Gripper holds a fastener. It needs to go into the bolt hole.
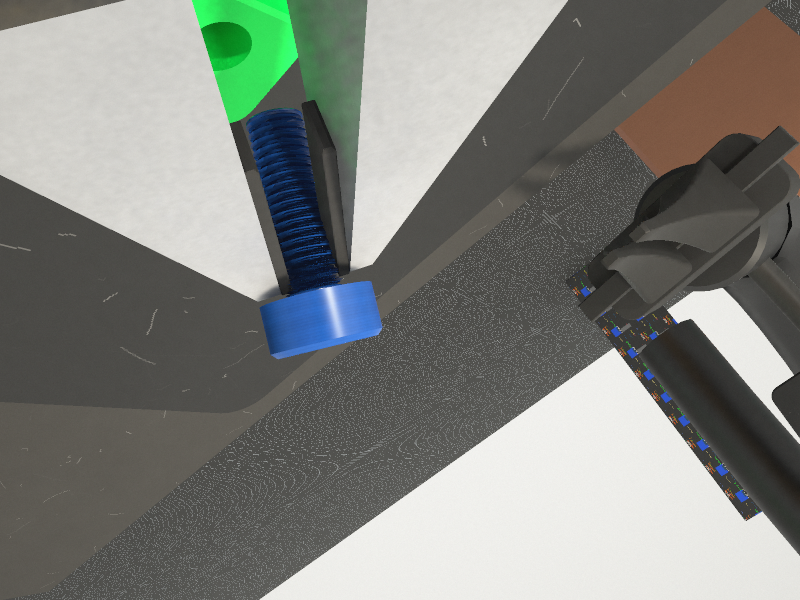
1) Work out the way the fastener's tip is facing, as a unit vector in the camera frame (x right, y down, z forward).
[-0.24, -0.97, 0.04]
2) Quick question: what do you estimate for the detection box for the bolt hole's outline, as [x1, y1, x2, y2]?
[188, 21, 251, 70]
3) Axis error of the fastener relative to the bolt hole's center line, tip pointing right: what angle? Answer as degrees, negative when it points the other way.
+6
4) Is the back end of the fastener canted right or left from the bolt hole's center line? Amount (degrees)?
left, 6 degrees
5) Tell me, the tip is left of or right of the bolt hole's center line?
right
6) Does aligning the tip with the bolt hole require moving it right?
no
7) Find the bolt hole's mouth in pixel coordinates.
(220,47)
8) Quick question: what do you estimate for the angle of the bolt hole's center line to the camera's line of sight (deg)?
46 degrees
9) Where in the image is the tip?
(273,118)
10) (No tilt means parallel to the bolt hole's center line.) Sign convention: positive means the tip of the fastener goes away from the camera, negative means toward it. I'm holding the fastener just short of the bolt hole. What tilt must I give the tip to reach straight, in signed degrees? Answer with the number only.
19
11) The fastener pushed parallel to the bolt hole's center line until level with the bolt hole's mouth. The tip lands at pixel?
(245,42)
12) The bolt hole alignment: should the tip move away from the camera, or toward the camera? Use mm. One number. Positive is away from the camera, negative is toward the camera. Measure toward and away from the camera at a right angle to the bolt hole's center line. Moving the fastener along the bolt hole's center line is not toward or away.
-0.8
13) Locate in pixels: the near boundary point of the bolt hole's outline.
(211,23)
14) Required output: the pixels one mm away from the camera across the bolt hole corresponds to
4.3
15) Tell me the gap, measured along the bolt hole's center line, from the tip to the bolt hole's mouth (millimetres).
17.3 mm
